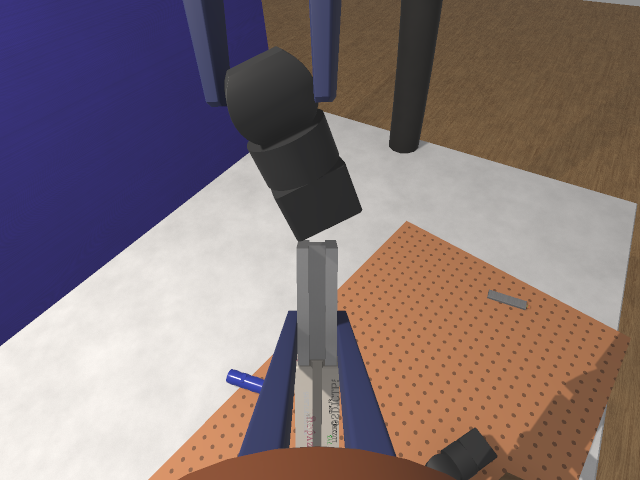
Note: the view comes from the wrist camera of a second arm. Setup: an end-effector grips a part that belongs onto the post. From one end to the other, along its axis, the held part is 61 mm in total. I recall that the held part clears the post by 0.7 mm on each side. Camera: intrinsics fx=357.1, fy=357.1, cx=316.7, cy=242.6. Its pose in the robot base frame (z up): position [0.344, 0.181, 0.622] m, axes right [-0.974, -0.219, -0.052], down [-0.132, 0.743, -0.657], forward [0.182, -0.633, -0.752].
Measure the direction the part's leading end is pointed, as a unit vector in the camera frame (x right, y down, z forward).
[0.36, 0.72, 0.59]
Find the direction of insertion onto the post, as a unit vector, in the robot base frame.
[-0.09, 0.59, -0.80]
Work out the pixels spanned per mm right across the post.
2.3
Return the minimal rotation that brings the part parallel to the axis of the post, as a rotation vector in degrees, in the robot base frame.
[30, -11, -12]
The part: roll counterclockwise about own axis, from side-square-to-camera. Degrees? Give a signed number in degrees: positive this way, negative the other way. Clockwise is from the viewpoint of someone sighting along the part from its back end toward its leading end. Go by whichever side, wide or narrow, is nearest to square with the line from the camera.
2
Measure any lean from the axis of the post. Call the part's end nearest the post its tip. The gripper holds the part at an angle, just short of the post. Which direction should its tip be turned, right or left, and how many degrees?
Left, 21 degrees
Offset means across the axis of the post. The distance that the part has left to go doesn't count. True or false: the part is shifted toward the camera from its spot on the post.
True
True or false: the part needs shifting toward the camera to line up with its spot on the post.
False
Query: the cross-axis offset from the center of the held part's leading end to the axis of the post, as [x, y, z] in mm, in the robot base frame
[3.1, -4.4, -3.6]
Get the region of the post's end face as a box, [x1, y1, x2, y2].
[296, 239, 337, 248]
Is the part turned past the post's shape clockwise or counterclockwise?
counterclockwise
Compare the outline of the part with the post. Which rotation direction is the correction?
Clockwise
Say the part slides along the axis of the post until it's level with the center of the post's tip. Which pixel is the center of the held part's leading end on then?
(321, 246)
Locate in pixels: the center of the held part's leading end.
(321, 210)
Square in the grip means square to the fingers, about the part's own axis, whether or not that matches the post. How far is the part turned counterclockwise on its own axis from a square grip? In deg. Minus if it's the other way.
28
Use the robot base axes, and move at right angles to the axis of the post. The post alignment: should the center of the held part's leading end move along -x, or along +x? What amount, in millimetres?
3.1 mm +x
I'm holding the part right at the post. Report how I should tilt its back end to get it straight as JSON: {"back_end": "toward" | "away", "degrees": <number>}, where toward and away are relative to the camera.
{"back_end": "away", "degrees": 27}
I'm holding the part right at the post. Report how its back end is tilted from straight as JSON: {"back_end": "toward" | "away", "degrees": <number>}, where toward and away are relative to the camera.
{"back_end": "toward", "degrees": 27}
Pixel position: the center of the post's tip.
(317, 243)
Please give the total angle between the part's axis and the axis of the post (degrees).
34
